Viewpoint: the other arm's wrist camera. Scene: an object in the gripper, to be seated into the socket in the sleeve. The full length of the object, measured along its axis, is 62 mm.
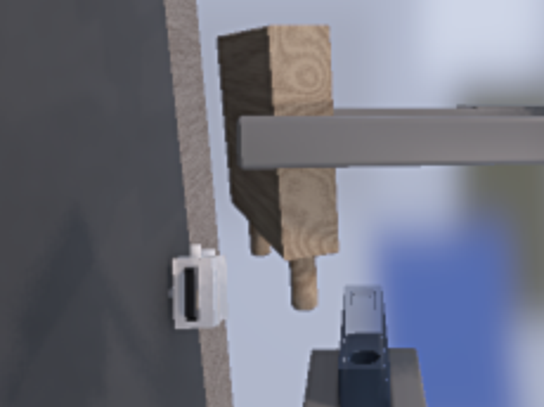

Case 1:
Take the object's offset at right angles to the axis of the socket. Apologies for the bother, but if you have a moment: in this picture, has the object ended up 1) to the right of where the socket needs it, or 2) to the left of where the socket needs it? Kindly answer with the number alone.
2

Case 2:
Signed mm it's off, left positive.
21.8 mm

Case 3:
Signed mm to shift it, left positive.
-21.8 mm

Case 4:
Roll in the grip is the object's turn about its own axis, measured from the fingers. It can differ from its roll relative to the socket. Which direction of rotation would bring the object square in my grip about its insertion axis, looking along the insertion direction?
Clockwise

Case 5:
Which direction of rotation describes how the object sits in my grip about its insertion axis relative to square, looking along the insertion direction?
Counterclockwise

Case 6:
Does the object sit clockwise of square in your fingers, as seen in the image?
No

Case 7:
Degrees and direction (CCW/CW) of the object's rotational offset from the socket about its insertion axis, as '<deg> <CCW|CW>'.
23 CCW

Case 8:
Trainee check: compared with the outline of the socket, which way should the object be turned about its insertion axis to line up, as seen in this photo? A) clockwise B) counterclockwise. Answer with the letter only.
A

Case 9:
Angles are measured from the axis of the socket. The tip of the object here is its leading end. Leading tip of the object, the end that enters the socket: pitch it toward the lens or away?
Toward the lens

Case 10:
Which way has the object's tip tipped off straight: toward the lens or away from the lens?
Away from the lens, by 2°.

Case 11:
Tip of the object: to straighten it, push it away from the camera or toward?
Toward
